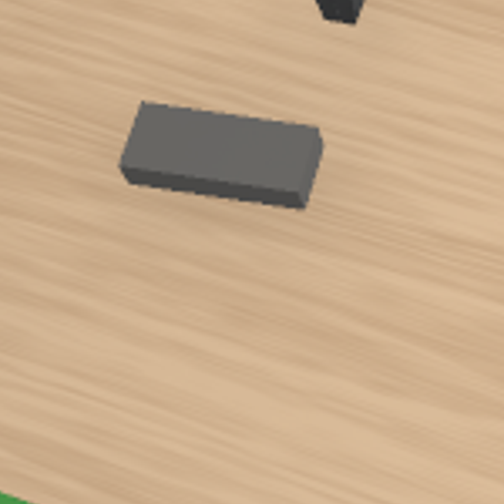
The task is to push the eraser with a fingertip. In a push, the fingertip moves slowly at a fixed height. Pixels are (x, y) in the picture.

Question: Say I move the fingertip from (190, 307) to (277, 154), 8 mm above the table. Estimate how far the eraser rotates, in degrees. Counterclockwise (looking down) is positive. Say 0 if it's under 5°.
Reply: 33
